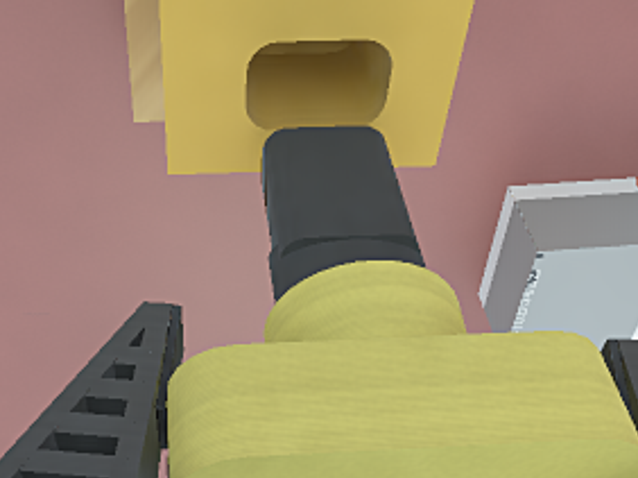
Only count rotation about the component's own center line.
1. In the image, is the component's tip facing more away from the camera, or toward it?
Away
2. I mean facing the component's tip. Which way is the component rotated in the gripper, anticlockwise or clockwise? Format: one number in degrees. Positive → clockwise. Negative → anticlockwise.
0
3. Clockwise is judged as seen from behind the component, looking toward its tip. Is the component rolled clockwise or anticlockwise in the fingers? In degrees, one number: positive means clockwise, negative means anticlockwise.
0
